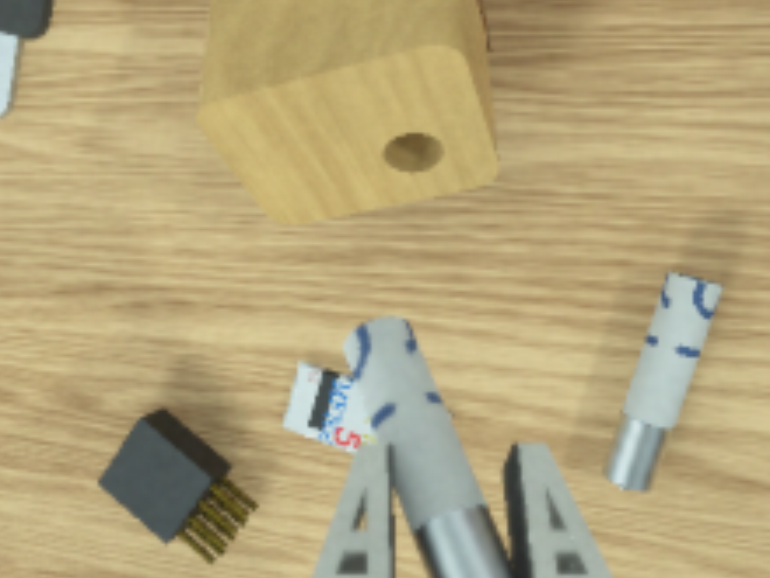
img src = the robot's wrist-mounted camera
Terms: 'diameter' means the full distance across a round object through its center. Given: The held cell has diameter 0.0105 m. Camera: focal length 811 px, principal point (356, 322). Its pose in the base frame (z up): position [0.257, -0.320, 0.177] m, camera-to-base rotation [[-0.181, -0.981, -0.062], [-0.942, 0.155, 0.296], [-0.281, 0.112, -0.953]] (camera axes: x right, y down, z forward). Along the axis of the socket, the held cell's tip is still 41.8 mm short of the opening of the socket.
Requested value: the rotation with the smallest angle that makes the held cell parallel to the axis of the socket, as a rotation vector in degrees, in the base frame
[-10, 2, -16]

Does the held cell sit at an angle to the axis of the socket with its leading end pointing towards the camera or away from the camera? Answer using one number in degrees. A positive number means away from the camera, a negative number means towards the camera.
4

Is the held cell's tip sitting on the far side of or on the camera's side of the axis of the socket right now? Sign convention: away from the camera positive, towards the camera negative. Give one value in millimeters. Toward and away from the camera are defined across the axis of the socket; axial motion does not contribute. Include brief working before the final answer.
Leading end at (376, 335), socket at (413, 153)
Gap along the axis ≈ 41.8 mm
Pushed straight in, it lands at (373, 118)
Its miss has a component of 37.0 px towards the camera
Scale that way ≈ 3.78 px/mm
Offset = 37.0 / 3.78 = 9.8 mm
Answer: -9.8

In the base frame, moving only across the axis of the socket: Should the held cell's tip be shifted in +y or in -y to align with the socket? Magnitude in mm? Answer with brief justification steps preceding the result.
Move right ≈ 6.9 mm, along [-0.15, -0.96, -0.23]
Move away from the camera ≈ 9.8 mm, along [-0.52, 0.28, -0.81]
y: 6.9 × -0.96 + 9.8 × 0.28 = -3.9 mm
Answer: 3.9 mm -y

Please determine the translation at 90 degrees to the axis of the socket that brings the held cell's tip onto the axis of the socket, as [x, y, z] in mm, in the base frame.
[-6.1, -3.9, -9.5]

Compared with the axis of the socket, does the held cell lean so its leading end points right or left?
Left

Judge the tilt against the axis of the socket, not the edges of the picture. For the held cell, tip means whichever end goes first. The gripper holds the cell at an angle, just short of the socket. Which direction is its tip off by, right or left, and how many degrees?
Left, 18 degrees

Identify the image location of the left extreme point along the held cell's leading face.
(343, 345)

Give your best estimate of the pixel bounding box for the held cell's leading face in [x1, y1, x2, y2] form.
[343, 315, 408, 355]

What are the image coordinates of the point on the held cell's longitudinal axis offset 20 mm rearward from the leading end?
(423, 455)

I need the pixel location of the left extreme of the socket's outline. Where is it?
(383, 154)

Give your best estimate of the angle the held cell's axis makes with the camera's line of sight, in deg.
61

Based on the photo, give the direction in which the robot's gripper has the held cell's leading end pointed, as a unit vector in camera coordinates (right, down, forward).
[-0.31, -0.80, 0.51]

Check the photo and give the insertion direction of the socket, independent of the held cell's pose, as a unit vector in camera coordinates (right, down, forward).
[0.00, -0.88, 0.47]

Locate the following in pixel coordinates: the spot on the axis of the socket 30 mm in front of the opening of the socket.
(419, 297)

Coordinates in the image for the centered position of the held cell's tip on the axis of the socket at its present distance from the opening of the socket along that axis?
(422, 362)

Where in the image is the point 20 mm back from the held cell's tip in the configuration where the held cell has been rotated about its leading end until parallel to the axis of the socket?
(377, 466)
